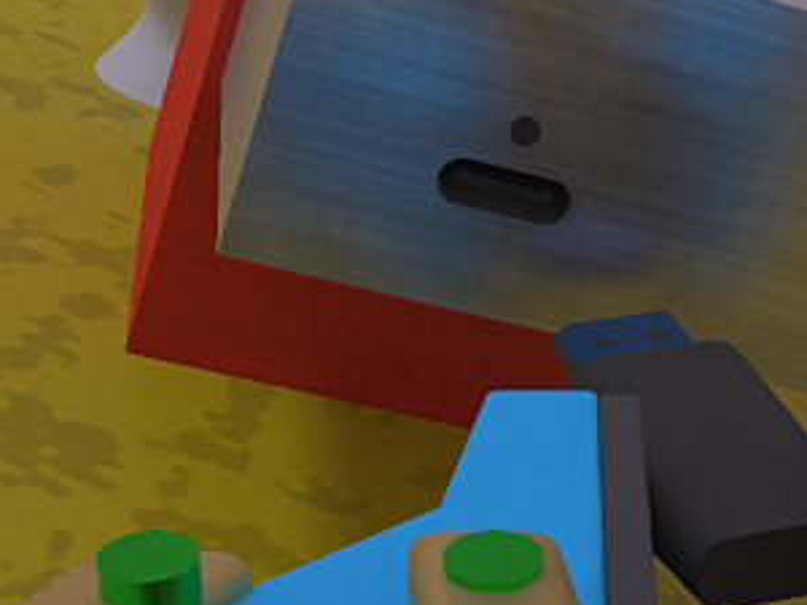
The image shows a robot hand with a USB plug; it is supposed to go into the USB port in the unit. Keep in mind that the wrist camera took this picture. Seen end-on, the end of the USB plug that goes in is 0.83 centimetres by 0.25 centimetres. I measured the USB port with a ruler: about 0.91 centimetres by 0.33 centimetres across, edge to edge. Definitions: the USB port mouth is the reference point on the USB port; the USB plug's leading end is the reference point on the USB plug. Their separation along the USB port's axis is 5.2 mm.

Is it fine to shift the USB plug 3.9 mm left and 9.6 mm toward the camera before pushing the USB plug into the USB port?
Not yet. Swing the USB plug's rear end 9° left and 5° toward the camera, pivoting on its tip. Roll it 18° clockwise, as seen from its rear end. Then make that move, and guide it straight in.
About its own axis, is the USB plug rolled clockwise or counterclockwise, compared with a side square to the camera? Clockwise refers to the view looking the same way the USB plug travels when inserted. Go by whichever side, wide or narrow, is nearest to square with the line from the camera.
clockwise
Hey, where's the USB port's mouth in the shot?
(504, 191)
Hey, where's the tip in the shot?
(614, 332)
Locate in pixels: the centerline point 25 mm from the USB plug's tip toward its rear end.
(768, 543)
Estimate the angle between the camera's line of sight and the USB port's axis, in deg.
23°
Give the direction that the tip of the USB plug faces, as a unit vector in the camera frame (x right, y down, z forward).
[-0.31, -0.36, 0.88]
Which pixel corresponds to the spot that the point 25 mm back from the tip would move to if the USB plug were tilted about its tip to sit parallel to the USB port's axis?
(689, 536)
